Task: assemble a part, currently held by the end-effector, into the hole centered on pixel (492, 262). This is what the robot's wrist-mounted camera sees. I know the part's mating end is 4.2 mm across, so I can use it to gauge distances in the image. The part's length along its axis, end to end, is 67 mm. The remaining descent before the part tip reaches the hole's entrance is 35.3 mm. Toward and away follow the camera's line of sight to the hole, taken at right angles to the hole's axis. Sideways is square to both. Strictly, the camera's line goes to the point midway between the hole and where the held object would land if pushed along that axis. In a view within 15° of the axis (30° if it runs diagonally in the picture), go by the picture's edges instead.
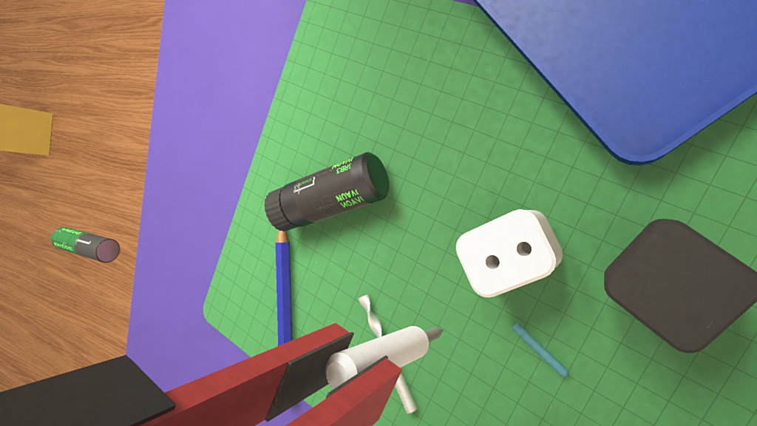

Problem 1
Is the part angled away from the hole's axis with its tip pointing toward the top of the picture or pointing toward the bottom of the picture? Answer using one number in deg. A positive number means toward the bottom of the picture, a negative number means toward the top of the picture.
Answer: 5
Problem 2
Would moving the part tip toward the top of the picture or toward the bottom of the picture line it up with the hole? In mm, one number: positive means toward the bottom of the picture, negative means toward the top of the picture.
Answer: -13.4
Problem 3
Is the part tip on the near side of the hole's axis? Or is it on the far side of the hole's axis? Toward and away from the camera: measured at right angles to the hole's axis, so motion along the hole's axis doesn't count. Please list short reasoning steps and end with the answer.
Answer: Tip at (442, 330), hole at (492, 262)
Gap along the axis ≈ 35.3 mm
Pushed straight in, it lands at (467, 312)
Its miss has a component of 47.8 px to the far side
Scale that way ≈ 2.09 px/mm
Offset = 47.8 / 2.09 = 22.9 mm
=> far side
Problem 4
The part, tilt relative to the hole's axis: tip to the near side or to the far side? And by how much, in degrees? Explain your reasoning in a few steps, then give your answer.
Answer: If it were straight, the part would be seen about 24° from end-on
It's seen about 27° from end-on
Its tail end leans 27 - 24 = 3° to the far side, so its tip points to the near side
=> 3 degrees to the near side
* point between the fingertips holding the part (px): (359, 368)
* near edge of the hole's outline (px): (498, 258)
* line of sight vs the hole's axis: 14 degrees
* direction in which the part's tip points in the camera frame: [0.54, 0.05, 0.84]
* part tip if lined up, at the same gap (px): (471, 271)
